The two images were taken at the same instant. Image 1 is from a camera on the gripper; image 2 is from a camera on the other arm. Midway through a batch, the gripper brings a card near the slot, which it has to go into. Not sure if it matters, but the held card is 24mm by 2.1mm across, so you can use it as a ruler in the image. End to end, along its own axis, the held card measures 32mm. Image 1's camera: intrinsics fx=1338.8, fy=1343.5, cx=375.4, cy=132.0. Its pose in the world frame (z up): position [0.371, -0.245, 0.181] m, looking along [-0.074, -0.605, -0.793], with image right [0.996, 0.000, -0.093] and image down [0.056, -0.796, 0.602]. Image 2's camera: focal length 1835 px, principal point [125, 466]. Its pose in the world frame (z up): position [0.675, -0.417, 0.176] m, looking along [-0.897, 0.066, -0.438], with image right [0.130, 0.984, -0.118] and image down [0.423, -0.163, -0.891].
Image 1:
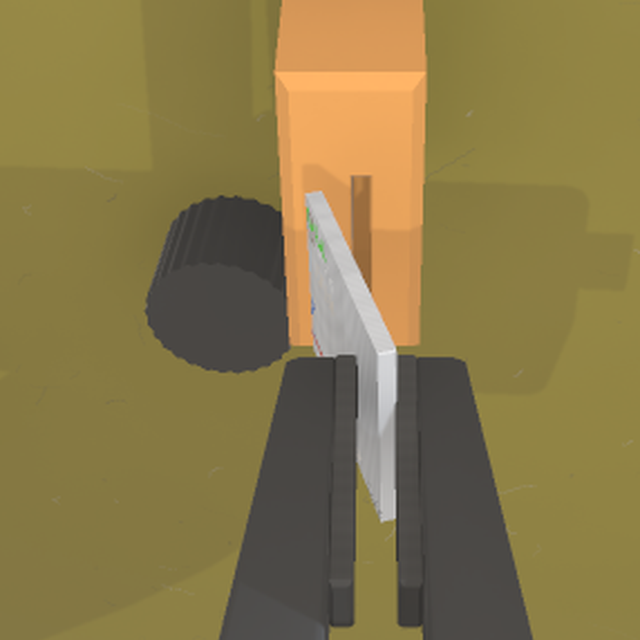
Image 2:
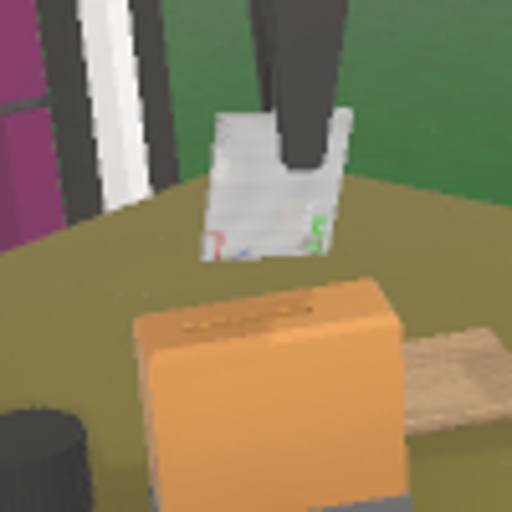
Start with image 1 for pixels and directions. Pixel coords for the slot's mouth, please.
[361, 247]

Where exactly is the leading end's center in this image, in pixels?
[317, 271]

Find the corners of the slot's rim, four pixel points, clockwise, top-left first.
[350, 176], [370, 176], [371, 312], [352, 312]

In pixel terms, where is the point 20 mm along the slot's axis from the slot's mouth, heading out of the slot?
[360, 356]

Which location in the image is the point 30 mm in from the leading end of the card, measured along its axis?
[383, 428]

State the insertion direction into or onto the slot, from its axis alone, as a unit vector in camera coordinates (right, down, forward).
[0.00, -0.60, 0.80]

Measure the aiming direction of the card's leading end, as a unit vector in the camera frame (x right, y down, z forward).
[-0.28, -0.48, 0.83]

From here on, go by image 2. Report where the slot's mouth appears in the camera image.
[247, 319]

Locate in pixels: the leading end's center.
[264, 254]

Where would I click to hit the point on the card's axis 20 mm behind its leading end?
[277, 168]

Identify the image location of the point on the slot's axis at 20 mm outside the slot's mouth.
[239, 222]

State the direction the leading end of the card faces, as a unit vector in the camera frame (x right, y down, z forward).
[-0.06, 0.69, 0.72]

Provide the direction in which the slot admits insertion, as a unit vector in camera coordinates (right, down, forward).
[0.11, 0.85, 0.52]

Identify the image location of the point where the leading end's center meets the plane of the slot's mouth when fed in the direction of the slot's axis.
[268, 303]

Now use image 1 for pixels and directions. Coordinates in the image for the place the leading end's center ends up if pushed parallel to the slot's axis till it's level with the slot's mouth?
[319, 218]

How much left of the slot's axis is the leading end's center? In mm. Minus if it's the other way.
5.7

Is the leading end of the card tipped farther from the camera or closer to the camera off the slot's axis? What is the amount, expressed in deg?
farther, 8°

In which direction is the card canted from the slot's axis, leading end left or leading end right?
left

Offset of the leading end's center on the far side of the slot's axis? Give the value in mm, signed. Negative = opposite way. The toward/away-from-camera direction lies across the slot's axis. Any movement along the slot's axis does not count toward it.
-4.9

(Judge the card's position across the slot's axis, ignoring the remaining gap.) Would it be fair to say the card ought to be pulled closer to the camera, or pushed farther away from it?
pushed

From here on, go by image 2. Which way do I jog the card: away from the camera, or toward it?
toward

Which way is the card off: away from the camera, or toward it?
away
